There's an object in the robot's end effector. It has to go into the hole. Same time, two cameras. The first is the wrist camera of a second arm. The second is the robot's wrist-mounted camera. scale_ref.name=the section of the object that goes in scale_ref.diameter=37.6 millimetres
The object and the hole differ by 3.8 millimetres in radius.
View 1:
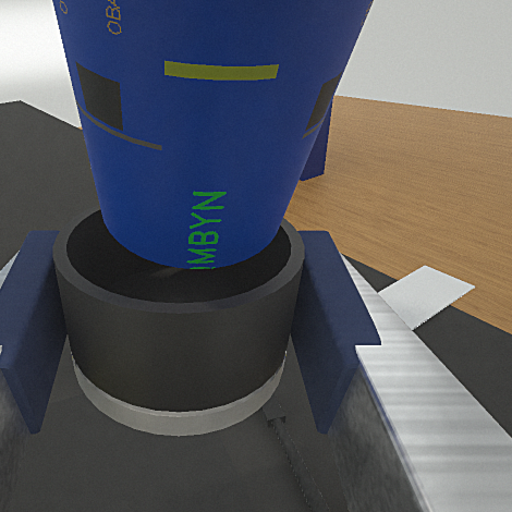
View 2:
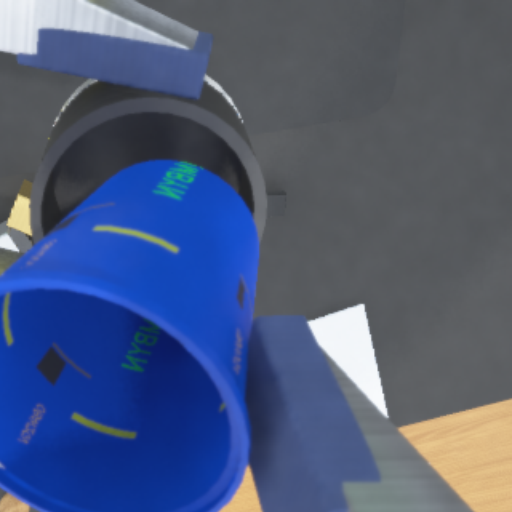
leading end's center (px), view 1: [191, 202]
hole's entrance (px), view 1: [178, 235]
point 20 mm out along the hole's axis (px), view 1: [178, 138]
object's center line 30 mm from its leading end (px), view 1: [203, 52]
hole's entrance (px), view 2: [145, 222]
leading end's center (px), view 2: [167, 249]
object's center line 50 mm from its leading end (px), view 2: [87, 403]
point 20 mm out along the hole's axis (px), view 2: [145, 270]
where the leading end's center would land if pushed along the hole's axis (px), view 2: [166, 237]
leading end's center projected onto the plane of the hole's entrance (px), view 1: [191, 224]
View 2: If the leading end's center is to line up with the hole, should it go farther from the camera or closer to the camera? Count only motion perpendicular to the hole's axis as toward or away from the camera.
closer
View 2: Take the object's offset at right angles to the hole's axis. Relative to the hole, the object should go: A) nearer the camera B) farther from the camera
A
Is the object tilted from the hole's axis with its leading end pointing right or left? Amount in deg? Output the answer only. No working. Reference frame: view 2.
right, 15 degrees
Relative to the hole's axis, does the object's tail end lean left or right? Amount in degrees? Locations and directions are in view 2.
left, 15 degrees
